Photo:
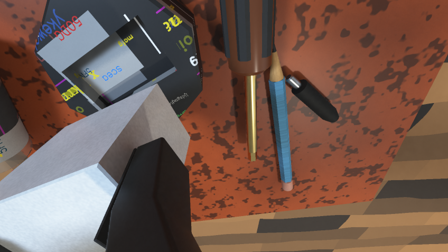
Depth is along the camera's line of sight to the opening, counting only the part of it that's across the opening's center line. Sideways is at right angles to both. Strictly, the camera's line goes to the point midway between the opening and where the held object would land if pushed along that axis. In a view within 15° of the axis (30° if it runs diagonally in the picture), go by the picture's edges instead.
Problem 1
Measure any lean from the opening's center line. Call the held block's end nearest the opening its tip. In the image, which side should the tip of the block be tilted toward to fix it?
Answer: Left

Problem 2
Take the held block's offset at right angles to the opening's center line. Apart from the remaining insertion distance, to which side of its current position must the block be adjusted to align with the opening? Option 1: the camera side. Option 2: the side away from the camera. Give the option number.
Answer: 1

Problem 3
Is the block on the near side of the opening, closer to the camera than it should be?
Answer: No

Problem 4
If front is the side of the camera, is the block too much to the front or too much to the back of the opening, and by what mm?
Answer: Too much to the back, 5 mm.

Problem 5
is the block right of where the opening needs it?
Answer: yes

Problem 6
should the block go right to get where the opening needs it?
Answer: no

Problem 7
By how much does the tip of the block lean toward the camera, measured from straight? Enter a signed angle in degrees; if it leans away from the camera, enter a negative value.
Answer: -3°

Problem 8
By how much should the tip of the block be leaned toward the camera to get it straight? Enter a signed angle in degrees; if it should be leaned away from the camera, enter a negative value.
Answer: 3°

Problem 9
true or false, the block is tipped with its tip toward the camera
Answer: false

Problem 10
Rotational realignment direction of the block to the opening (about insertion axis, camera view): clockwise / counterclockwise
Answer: counterclockwise

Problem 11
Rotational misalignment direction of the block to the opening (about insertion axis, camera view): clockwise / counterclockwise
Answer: clockwise
